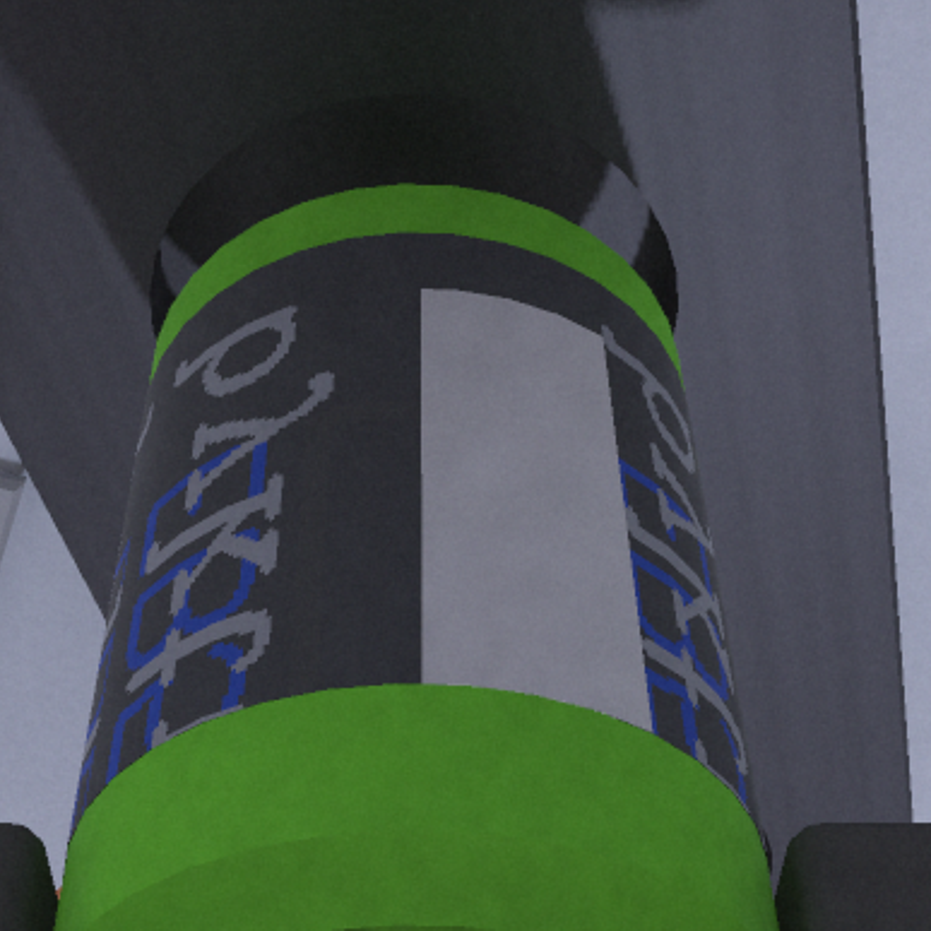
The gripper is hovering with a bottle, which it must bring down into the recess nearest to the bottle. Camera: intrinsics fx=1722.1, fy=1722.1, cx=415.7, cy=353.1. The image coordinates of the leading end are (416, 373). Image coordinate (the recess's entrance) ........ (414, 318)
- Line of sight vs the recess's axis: 40 degrees
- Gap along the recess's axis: 4.8 mm
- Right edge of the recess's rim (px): (676, 318)
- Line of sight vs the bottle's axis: 42 degrees
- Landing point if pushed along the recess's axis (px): (416, 313)
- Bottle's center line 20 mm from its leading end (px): (416, 686)
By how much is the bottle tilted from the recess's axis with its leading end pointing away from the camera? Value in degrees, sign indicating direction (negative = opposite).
0
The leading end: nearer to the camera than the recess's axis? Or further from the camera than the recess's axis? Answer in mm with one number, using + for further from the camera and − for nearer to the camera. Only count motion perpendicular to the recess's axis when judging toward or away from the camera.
-0.3
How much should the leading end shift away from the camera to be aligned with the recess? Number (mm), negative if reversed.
0.3
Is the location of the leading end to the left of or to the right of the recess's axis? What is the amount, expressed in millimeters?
0.1 mm right
